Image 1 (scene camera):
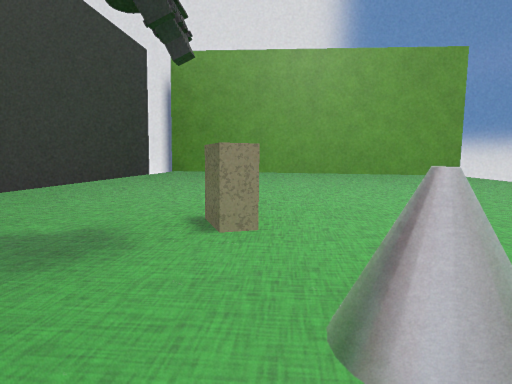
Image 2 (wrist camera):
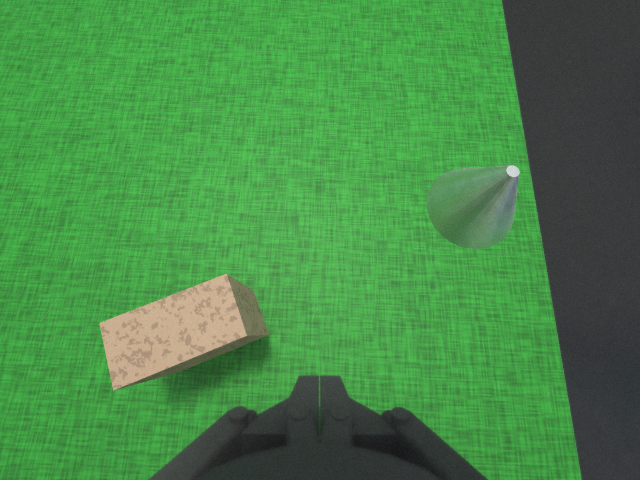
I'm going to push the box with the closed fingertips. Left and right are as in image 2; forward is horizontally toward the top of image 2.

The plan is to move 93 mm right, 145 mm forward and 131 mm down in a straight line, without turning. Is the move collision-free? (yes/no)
no
